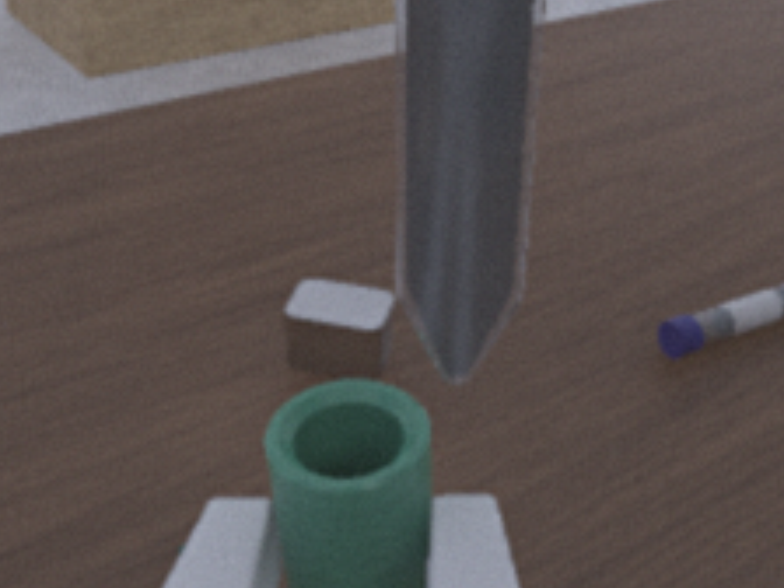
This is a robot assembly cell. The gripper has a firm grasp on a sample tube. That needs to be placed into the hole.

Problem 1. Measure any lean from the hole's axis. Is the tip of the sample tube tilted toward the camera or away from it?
away
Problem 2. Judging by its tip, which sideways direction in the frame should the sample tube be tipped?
Right
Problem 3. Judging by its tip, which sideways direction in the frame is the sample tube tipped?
Left
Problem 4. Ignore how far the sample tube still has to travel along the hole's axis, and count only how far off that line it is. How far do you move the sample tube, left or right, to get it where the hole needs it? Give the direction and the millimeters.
10.7 mm left
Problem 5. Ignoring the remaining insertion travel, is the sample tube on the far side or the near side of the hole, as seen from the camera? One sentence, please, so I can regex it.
It is on the near side.
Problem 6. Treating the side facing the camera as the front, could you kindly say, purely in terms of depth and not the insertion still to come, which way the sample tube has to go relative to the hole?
Toward the back
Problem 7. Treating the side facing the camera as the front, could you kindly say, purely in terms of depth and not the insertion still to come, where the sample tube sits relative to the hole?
In front of it
